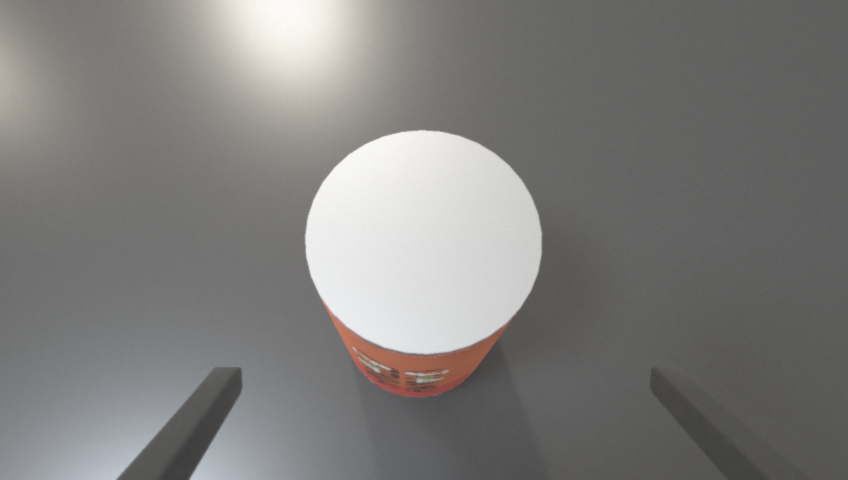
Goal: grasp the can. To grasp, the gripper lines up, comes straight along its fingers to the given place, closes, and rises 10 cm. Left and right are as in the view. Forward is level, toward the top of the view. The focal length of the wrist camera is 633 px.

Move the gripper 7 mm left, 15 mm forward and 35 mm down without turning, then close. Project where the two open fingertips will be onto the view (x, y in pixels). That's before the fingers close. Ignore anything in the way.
[253, 341] and [582, 341]

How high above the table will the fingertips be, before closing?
96 mm

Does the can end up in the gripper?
No

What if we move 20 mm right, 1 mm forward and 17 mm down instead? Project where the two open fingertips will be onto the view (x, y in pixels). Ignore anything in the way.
[331, 382] and [699, 381]

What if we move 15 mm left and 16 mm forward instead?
[186, 313] and [583, 314]

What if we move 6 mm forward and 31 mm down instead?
[269, 370] and [610, 370]
